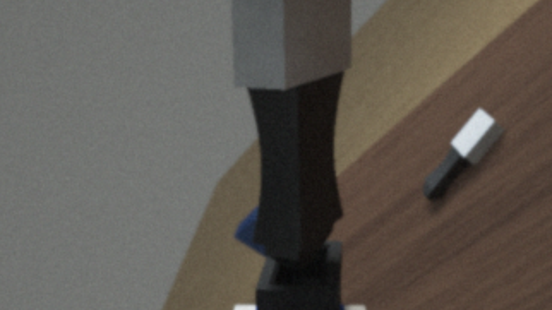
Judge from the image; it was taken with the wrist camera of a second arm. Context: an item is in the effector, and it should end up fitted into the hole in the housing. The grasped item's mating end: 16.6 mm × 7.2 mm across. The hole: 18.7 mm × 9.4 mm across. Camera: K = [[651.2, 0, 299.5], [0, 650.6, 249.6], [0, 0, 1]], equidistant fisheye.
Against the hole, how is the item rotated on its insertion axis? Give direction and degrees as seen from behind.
Clockwise 20°
